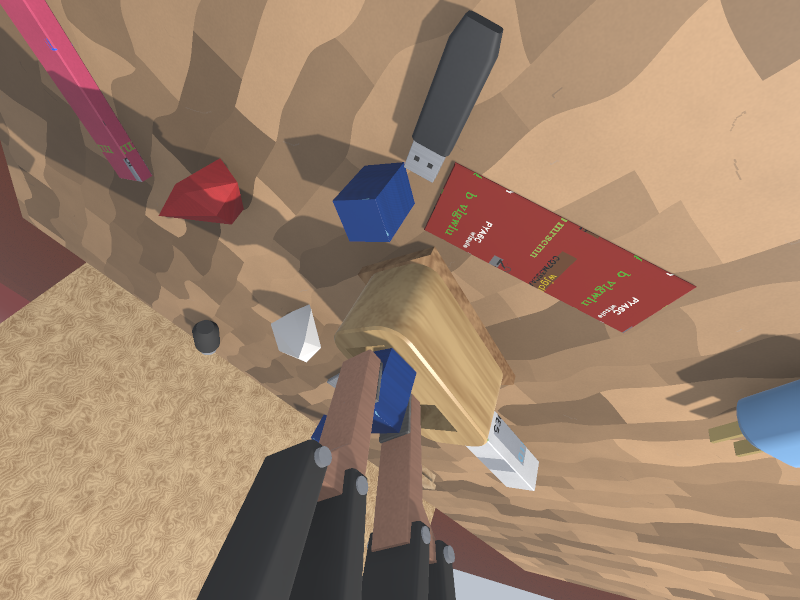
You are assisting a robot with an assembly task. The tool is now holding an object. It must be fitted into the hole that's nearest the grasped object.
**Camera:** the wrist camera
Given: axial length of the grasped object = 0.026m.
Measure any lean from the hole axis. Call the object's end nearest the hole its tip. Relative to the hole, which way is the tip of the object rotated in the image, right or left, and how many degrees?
Left, 6 degrees
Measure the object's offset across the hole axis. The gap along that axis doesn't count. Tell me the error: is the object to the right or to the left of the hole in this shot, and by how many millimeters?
To the right, 3.5 millimeters
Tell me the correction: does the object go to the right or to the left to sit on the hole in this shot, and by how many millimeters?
To the left, 3.5 millimeters
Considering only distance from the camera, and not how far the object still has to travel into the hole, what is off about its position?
It is too close to the camera
